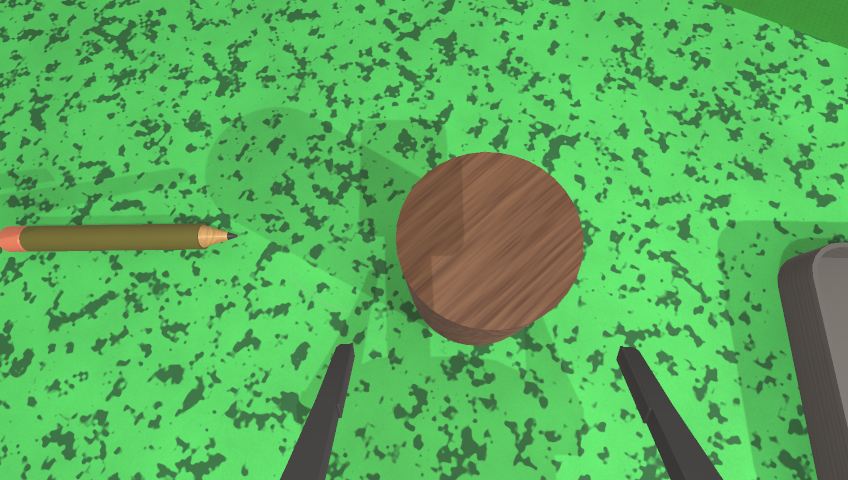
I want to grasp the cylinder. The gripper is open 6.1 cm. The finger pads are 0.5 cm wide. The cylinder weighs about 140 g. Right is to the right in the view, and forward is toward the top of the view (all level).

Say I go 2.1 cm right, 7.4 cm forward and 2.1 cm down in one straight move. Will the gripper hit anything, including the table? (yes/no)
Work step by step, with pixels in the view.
Path of the gripper's tip: (484, 350) to (533, 120)
Height above the table: 11.2 cm to 9.0 cm
Nothing is in the way.
Answer: no
